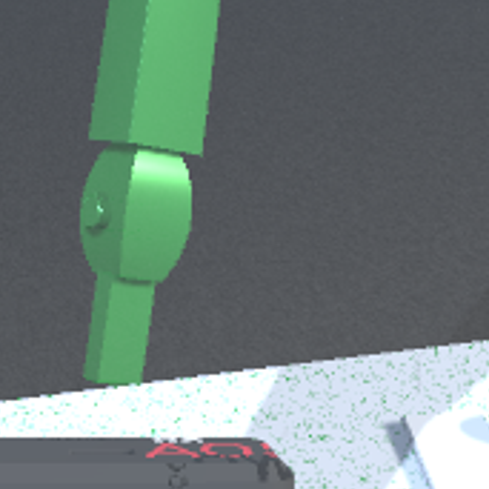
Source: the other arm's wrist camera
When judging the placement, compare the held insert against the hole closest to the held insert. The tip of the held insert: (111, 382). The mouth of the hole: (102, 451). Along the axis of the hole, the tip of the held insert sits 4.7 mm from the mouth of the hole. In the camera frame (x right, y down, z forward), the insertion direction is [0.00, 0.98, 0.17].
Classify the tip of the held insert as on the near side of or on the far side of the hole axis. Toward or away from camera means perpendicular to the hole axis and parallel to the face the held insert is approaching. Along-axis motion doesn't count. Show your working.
Tip at (111, 382), hole at (102, 451)
Gap along the axis ≈ 4.7 mm
Pushed straight in, it lands at (110, 442)
Its miss has a component of 9.0 px to the far side
Scale that way ≈ 2.55 px/mm
Offset = 9.0 / 2.55 = 3.5 mm
Answer: Far side

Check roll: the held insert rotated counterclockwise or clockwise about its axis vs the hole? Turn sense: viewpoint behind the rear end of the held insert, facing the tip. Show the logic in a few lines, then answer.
Across its tip, its midline runs from (89, 381) to (133, 383)
Matched to the hole, that would run from (84, 378) to (138, 386)
So it's rolled about 33° counterclockwise
Answer: Counterclockwise

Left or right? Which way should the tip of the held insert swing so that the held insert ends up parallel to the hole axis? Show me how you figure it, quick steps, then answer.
Tip at (111, 382)
20 mm back along its center line: (148, 120)
If it were straight, that would be at (113, 117)
The difference has a component of 35.1 px right
At about 13.38 px/mm, that's 35.1 / 13.38 = 2.6 mm
Its rear end leans asin(2.6 / 20) = 7° that way, so its tip points left
Answer: Right
